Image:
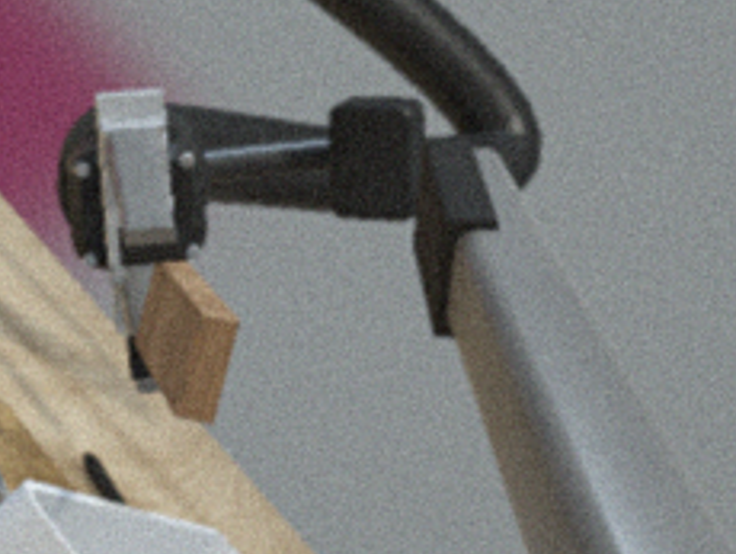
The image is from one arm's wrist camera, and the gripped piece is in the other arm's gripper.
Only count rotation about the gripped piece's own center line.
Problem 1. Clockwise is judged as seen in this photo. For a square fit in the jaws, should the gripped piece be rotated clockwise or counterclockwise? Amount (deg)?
19° counterclockwise

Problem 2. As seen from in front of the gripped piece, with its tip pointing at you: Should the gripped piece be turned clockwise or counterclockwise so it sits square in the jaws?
counterclockwise

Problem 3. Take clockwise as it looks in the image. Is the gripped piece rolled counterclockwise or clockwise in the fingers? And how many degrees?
19° clockwise
